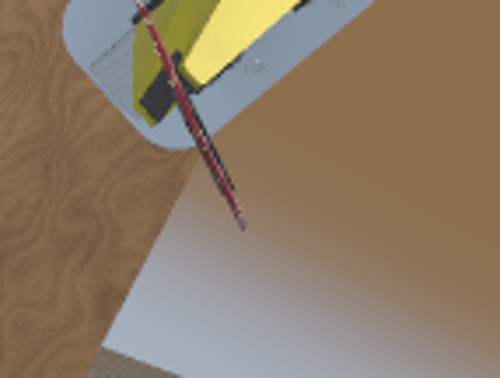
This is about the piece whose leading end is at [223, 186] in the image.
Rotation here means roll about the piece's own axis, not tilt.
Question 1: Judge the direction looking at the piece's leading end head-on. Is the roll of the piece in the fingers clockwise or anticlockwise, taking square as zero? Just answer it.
Clockwise

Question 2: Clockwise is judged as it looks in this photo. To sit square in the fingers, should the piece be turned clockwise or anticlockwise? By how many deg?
25 degrees anticlockwise

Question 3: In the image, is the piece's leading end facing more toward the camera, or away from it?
Toward
